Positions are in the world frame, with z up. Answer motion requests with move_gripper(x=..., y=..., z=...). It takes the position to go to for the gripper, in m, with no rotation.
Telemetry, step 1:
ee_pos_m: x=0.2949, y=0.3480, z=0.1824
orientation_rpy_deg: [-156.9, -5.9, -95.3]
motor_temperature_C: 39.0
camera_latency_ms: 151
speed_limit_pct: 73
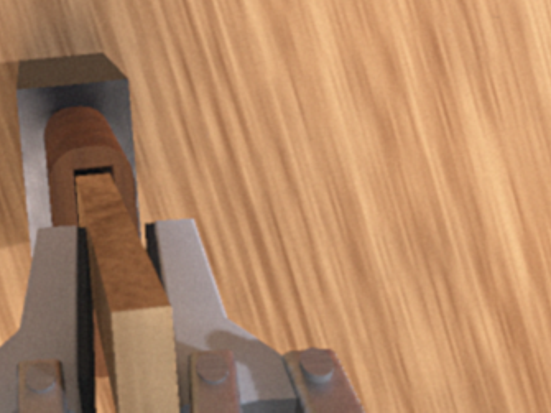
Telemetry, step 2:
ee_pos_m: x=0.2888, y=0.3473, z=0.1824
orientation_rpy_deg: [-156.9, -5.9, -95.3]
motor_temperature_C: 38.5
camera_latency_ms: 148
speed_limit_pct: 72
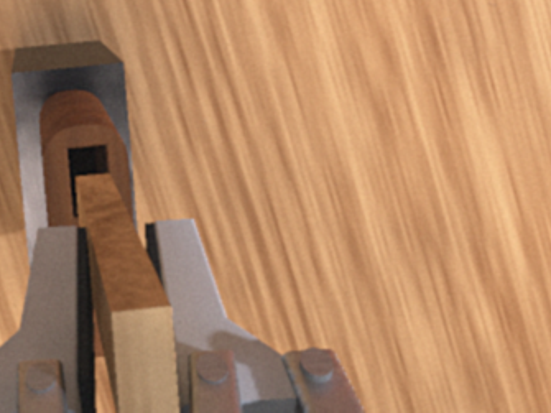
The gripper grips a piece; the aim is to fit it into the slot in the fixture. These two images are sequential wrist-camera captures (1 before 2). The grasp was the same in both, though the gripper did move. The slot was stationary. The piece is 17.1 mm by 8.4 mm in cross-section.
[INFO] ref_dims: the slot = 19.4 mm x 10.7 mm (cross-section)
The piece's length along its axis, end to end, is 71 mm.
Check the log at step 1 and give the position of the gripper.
x=0.2949, y=0.3480, z=0.1824
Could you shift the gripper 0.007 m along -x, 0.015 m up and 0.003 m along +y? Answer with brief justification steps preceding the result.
Now at x=0.2888, y=0.3473, z=0.1824
Move by x=-0.0070, y=0.0030, z=0.0150
x: 0.2888 - 0.0070 = 0.2818
y: 0.3473 + 0.0030 = 0.3503
z: 0.1824 + 0.0150 = 0.1974
Final answer: move_gripper(x=0.2818, y=0.3503, z=0.1974)
